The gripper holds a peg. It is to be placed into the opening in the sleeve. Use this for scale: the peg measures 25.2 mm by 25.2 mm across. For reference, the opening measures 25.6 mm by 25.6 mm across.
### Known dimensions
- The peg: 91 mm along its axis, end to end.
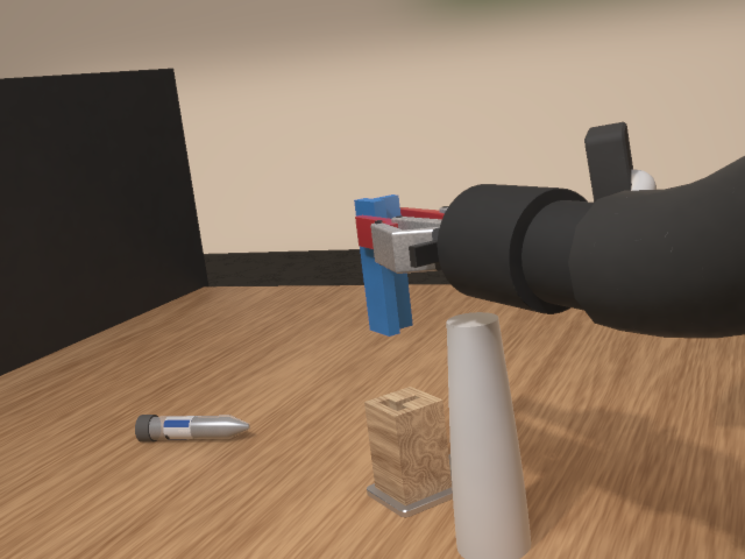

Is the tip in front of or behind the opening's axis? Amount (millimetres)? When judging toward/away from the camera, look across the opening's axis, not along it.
Can't tell exactly from this view: probably between 3.0 mm in front and 7.0 mm behind. A closer look or another angle would help.
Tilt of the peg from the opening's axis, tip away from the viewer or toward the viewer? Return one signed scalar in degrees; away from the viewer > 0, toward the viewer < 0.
0.0
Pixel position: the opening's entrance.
[403, 400]
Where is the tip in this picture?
[394, 328]
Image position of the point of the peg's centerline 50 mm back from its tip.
[386, 257]
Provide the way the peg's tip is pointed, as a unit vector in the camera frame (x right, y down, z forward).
[0.12, 0.97, 0.22]
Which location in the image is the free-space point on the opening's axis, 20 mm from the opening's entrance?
[399, 373]
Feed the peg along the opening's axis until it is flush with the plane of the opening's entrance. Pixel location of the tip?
[403, 400]
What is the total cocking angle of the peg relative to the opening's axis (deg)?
0.0°
